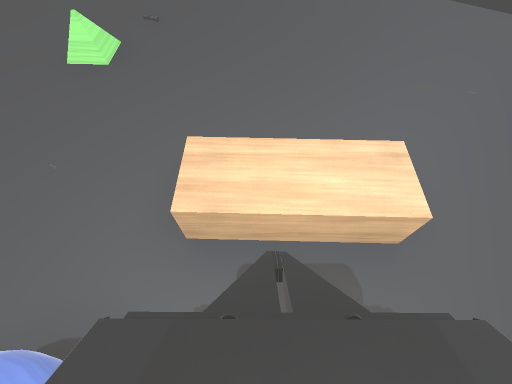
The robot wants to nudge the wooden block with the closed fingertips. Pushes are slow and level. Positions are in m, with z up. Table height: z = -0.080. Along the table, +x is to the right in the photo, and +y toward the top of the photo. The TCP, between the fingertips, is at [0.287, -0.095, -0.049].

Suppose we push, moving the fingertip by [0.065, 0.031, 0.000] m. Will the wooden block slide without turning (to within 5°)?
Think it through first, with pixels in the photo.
The push goes from [275, 257] to [390, 202].
In the photo, it goes mostly right.
The center of mass is at [293, 190]. Projected to the push's height, it's at [296, 178].
The push's line passes below the center of mass.
Pushing right, below the center of mass, turns it counterclockwise.
Answer: No.
